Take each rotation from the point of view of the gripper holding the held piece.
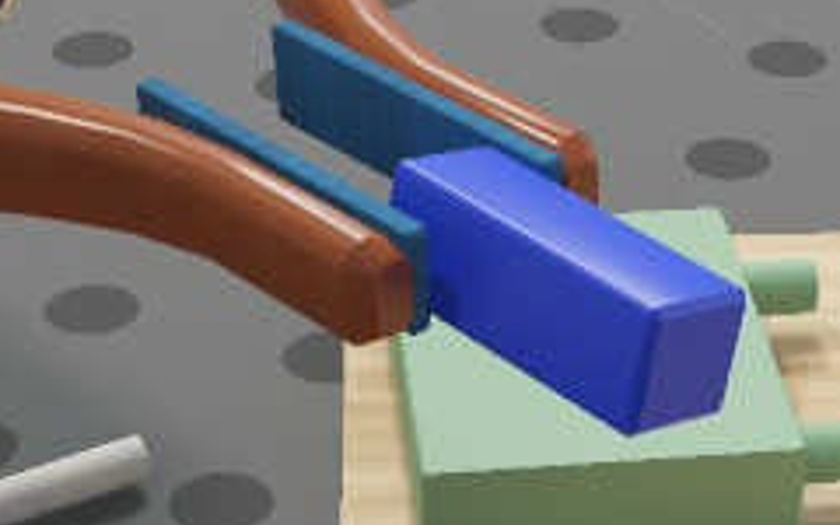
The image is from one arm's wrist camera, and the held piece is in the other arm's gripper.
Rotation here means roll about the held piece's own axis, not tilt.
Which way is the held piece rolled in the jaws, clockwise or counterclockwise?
Counterclockwise
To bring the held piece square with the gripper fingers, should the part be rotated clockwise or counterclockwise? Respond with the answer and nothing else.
Clockwise
